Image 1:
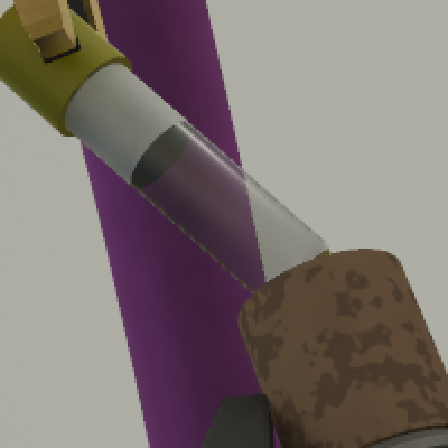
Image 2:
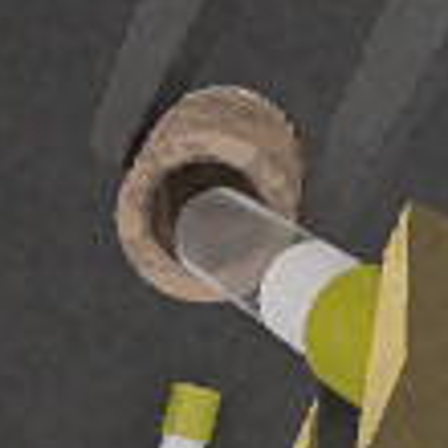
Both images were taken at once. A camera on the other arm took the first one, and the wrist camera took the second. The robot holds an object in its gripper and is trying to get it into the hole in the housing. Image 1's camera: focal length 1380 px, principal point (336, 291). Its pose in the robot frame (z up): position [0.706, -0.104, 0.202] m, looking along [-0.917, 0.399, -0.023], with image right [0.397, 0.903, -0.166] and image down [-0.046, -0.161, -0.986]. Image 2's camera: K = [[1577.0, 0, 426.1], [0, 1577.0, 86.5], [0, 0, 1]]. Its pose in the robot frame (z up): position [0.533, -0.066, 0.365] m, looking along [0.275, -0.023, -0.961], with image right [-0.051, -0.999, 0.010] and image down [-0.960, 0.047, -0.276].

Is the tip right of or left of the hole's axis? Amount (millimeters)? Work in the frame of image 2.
1.1 mm right
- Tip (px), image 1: (303, 280)
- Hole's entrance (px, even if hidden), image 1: (320, 296)
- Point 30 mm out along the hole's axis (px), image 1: (237, 81)
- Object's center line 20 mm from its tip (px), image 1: (173, 166)
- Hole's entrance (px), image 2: (205, 218)
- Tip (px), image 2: (212, 229)
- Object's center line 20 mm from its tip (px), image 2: (297, 285)
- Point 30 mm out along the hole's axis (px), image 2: (170, 316)
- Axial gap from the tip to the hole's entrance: 2.6 mm
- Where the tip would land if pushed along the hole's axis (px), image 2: (215, 222)
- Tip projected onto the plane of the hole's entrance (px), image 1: (311, 300)
